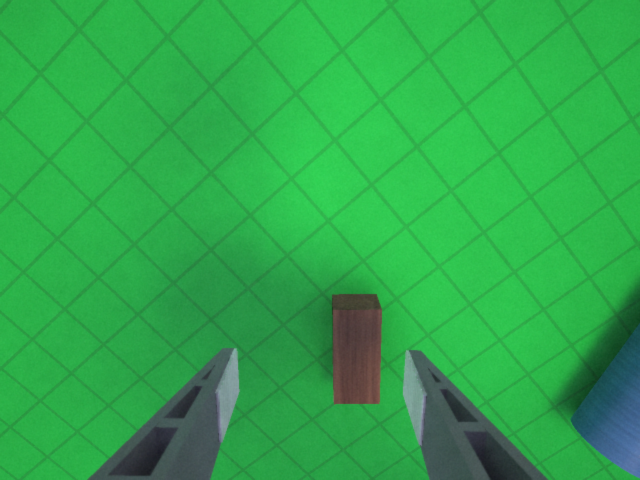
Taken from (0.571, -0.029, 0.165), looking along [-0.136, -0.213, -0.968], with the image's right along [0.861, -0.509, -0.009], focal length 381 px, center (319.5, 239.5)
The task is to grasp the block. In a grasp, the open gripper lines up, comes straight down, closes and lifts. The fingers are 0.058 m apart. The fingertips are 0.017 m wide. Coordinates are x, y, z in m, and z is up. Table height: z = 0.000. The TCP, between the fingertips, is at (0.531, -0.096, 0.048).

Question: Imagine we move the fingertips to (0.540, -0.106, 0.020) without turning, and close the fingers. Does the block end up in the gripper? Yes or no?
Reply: No

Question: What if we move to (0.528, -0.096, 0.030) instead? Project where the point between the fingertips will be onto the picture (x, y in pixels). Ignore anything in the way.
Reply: (317, 348)

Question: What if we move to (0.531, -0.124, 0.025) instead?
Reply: (355, 391)
